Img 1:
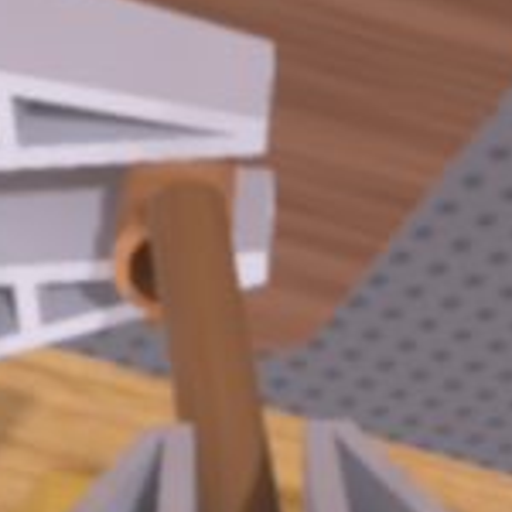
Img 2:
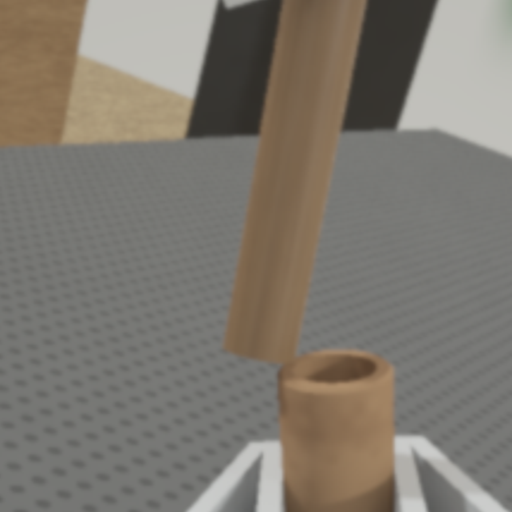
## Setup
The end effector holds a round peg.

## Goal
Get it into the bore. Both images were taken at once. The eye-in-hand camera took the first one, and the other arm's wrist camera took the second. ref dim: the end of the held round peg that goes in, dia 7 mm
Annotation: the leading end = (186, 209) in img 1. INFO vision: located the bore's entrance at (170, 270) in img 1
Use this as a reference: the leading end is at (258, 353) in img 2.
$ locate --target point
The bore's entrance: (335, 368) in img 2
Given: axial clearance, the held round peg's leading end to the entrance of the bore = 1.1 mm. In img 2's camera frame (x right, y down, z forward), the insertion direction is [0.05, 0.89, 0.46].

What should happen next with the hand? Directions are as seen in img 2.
Tilt the round peg's rear end 14 deg left and 9 deg towards the camera, pivoting on its leading end. Shift the round peg 7.1 mm right and 2.0 mm towards the camera. Then guide it straight in.
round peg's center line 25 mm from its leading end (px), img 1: (223, 437)
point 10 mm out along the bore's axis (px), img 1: (164, 337)
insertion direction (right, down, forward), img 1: [0.06, -0.68, 0.73]
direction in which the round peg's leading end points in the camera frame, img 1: [-0.11, -0.82, 0.56]
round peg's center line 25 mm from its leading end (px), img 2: (310, 77)
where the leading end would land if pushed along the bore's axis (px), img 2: (259, 364)
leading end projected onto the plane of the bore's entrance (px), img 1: (186, 202)
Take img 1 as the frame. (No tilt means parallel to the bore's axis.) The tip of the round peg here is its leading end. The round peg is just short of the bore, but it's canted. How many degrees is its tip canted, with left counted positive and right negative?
+10°
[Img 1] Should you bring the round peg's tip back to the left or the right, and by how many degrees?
The right, 10°
